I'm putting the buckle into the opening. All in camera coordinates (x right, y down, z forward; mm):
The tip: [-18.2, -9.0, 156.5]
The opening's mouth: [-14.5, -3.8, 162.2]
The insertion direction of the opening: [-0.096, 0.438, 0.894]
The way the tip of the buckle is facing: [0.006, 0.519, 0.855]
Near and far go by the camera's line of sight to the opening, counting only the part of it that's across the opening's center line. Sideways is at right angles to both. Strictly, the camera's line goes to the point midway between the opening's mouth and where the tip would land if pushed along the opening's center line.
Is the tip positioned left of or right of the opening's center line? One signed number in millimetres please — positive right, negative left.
-4.3
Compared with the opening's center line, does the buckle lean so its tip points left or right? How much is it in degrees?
Right, 5.6 degrees
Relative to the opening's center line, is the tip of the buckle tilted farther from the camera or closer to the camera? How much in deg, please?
Closer, 5.4 degrees
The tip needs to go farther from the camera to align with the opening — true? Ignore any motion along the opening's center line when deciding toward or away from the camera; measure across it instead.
No
